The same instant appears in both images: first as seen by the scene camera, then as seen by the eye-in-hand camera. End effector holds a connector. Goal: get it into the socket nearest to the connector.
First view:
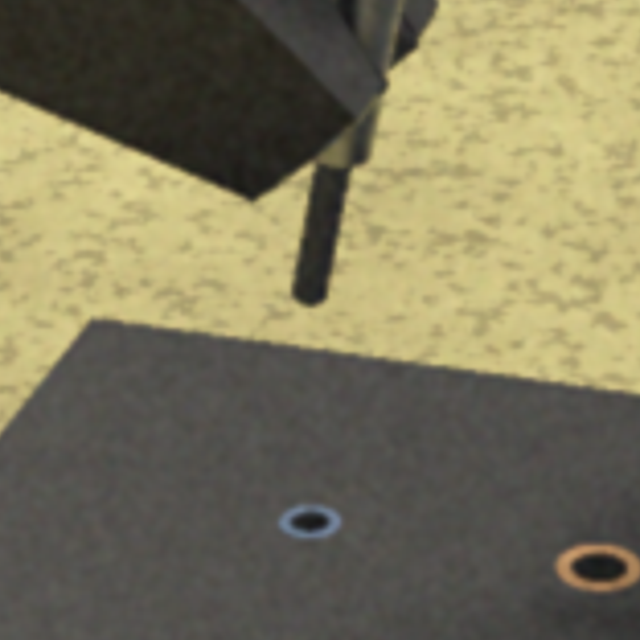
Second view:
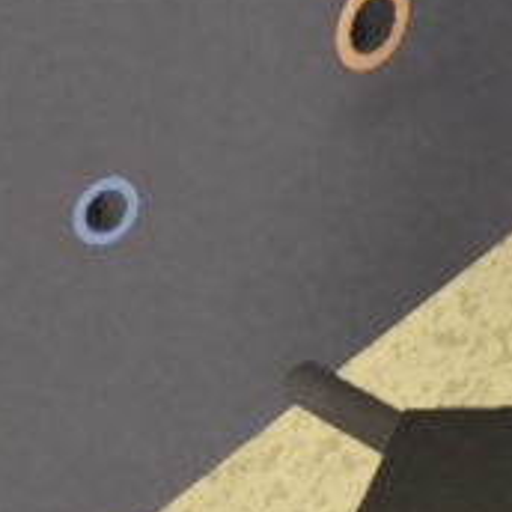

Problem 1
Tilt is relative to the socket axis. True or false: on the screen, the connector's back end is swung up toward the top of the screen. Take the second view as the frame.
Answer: True
